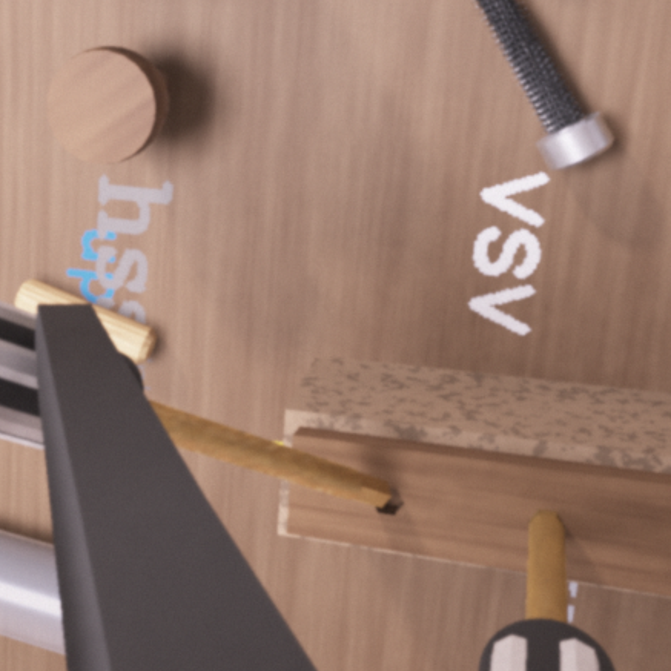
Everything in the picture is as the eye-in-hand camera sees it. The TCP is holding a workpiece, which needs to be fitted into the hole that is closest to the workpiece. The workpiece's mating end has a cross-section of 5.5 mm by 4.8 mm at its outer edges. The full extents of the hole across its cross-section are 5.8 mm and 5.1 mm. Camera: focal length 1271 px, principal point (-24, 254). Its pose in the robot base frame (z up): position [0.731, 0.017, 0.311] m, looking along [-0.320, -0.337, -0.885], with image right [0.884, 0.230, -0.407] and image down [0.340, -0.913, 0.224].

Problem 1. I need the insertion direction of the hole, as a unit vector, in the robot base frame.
[0.04, -0.13, -0.99]
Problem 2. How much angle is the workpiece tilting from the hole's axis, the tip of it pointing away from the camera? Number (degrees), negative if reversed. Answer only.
13
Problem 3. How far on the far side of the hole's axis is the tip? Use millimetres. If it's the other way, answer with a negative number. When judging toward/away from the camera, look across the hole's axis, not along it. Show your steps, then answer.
Tip at (378, 493), hole at (387, 500)
Gap along the axis ≈ 2.5 mm
Pushed straight in, it lands at (380, 489)
Its miss has a component of 7.6 px closer to the camera
Scale that way ≈ 5.25 px/mm
Offset = 7.6 / 5.25 = 1.4 mm
So: -1.4
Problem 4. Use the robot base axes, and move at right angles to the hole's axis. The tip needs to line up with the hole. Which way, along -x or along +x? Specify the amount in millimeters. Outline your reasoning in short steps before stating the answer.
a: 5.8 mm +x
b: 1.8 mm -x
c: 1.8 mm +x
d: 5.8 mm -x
Move right ≈ 1.8 mm, along [1.00, -0.03, 0.04]
Move farther from the camera ≈ 1.4 mm, along [-0.03, -0.99, 0.13]
x: 1.8 × 1.0 + 1.4 × -0.03 = 1.8 mm
So: c
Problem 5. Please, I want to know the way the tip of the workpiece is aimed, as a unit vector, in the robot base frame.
[0.55, -0.30, -0.78]
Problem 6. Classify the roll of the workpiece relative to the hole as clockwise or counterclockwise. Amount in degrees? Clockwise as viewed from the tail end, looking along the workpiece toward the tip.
clockwise, 2 deg
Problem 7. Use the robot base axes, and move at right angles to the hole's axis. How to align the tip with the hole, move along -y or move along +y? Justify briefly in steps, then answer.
Move right ≈ 1.8 mm, along [1.00, -0.03, 0.04]
Move farther from the camera ≈ 1.4 mm, along [-0.03, -0.99, 0.13]
y: 1.8 × -0.03 + 1.4 × -0.99 = -1.4 mm
So: -y
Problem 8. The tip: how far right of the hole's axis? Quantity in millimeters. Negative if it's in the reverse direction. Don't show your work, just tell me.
-1.8
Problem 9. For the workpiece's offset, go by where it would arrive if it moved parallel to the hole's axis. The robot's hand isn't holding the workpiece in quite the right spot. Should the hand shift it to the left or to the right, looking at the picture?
It should shift it to the right.
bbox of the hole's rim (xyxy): [371, 486, 403, 515]
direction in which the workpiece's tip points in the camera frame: [0.73, 0.29, 0.62]
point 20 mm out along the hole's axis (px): (373, 532)
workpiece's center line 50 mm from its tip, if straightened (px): (338, 584)
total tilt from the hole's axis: 34 deg
